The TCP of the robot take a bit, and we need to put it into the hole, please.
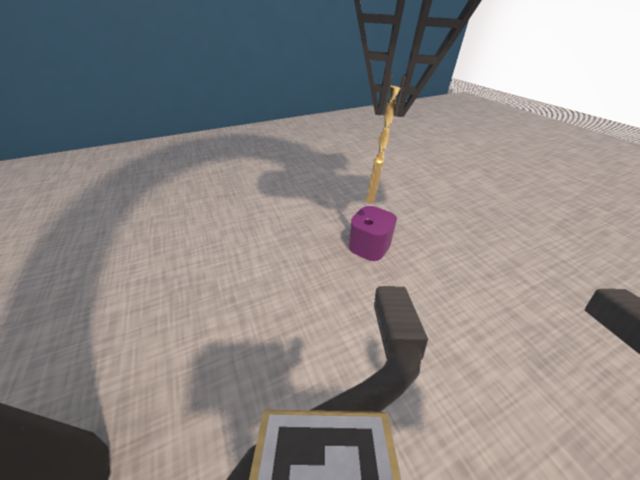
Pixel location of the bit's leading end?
(369, 201)
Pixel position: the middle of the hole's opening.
(368, 221)
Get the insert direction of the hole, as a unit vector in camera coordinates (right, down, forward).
[0.00, 0.73, 0.68]
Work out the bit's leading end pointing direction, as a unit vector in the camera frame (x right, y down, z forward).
[-0.04, 0.69, 0.72]
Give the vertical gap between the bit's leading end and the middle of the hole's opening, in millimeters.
22.4 mm
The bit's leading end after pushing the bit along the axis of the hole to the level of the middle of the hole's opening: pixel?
(367, 220)
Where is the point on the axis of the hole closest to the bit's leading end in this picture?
(371, 203)
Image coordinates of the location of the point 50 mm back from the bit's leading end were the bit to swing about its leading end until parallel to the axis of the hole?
(377, 150)
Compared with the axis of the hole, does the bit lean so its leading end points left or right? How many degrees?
left, 3 degrees
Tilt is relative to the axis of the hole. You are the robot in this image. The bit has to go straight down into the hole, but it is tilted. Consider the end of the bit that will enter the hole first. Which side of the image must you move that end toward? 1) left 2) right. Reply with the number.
2
